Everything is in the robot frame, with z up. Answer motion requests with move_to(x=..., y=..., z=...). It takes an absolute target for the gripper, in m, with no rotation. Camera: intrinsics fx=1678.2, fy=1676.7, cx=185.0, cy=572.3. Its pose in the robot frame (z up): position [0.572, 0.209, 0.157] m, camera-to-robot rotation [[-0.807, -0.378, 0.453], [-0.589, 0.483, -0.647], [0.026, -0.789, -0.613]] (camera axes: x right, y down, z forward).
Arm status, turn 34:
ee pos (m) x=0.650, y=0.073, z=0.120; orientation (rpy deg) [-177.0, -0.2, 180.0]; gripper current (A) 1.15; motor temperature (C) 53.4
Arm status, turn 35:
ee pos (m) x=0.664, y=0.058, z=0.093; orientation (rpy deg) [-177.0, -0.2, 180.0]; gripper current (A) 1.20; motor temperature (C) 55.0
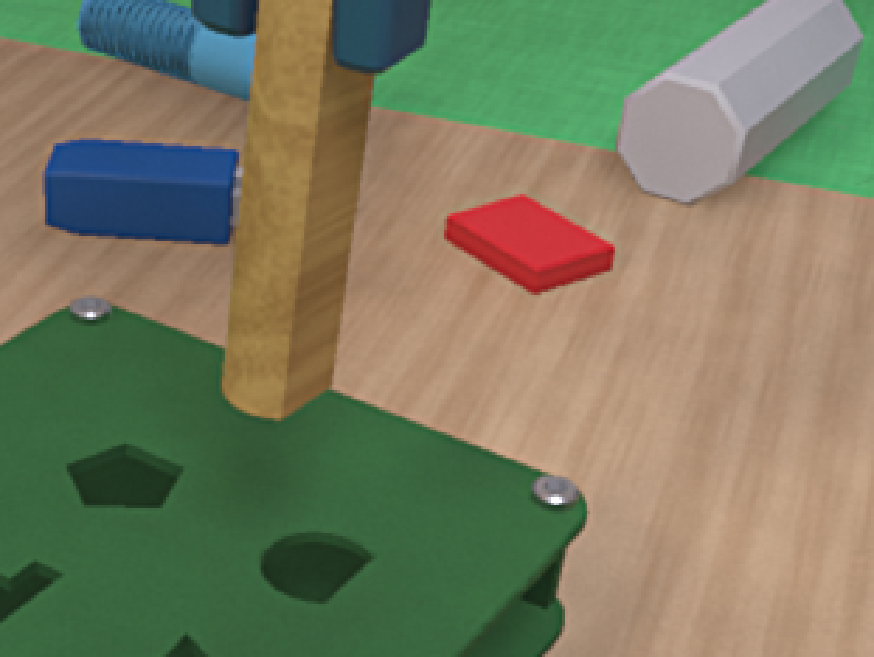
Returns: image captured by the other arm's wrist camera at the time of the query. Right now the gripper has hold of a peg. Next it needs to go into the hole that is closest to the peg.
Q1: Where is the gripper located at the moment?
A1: x=0.664, y=0.058, z=0.093
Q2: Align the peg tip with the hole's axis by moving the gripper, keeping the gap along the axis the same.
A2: move_to(x=0.658, y=0.056, z=0.093)
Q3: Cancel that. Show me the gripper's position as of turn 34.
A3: x=0.650, y=0.073, z=0.120
